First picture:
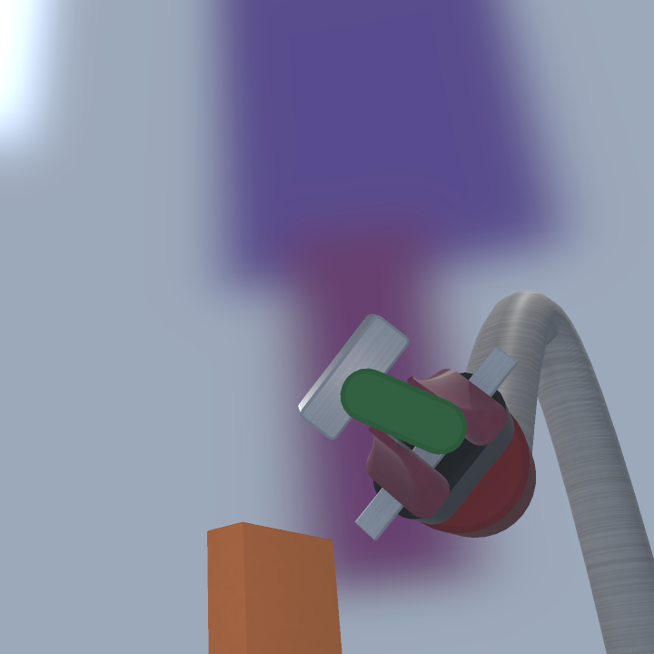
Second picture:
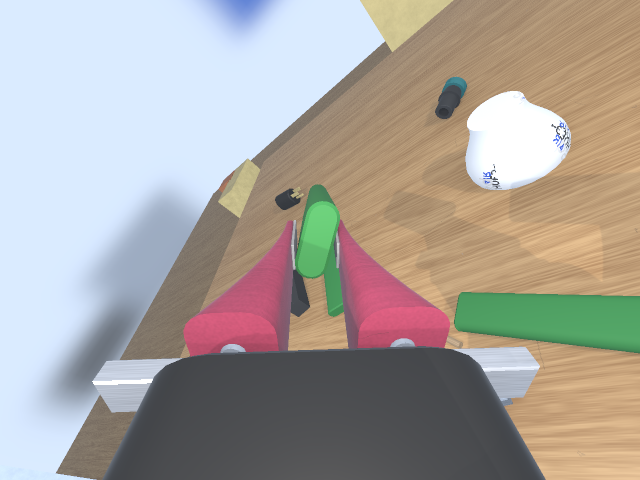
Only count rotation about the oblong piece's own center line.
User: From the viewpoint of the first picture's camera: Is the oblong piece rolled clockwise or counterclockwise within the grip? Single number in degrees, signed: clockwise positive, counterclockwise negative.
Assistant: -15.6
